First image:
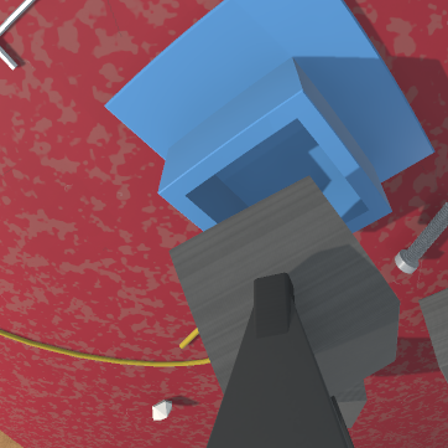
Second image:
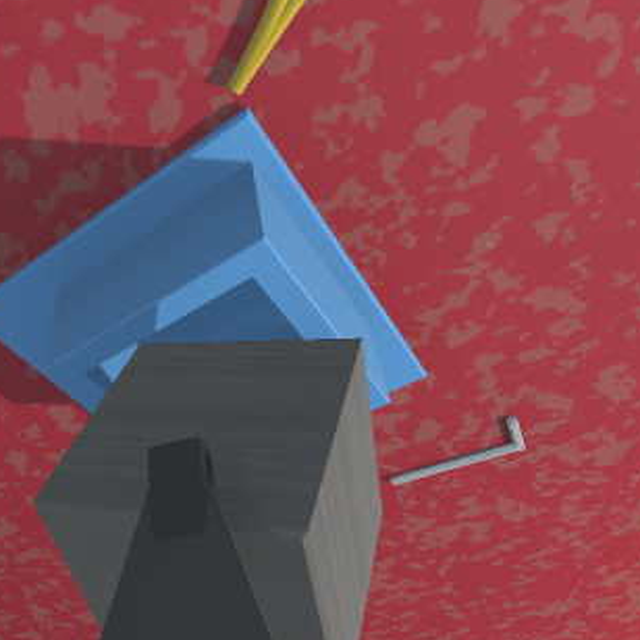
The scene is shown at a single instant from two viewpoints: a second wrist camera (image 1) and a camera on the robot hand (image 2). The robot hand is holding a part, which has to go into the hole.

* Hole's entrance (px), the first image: (280, 202)
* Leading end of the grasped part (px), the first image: (259, 252)
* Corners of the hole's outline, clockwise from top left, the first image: (184, 195), (297, 118), (369, 210), (267, 266)
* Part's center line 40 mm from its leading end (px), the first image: (315, 356)
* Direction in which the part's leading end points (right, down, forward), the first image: [-0.38, -0.72, 0.58]
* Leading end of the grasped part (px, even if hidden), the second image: (263, 427)
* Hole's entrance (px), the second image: (220, 386)
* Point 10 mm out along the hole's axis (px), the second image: (222, 418)
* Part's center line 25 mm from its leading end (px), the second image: (229, 513)
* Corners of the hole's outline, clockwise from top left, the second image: (83, 373), (252, 276), (353, 399), (197, 468)
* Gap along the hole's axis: 18 mm
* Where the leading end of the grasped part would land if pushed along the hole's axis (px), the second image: (256, 368)
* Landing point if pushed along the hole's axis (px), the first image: (257, 216)

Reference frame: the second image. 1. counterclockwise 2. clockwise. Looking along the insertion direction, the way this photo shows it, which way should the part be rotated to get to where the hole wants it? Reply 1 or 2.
1

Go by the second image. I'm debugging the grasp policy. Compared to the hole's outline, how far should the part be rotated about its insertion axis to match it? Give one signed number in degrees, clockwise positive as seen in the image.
-20°

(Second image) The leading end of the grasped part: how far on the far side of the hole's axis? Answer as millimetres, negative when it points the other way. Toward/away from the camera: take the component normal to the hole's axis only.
-5

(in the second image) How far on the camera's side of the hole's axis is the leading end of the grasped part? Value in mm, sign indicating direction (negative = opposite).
+5

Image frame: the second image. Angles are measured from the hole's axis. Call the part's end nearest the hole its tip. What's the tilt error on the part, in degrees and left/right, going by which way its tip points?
20° right

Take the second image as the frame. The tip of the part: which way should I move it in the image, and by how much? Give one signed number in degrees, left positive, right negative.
20°

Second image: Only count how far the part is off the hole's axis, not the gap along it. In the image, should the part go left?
Yes

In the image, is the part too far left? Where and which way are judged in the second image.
No

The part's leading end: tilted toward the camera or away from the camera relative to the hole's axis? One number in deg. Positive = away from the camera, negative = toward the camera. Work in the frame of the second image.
+9

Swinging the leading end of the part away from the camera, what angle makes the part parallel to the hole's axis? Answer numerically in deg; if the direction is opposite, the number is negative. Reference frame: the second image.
-9

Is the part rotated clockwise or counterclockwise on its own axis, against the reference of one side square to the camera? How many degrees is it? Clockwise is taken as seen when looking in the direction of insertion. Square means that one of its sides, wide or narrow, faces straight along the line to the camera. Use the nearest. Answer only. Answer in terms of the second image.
Counterclockwise, 26°

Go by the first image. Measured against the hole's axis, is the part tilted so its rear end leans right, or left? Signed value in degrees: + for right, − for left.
+20
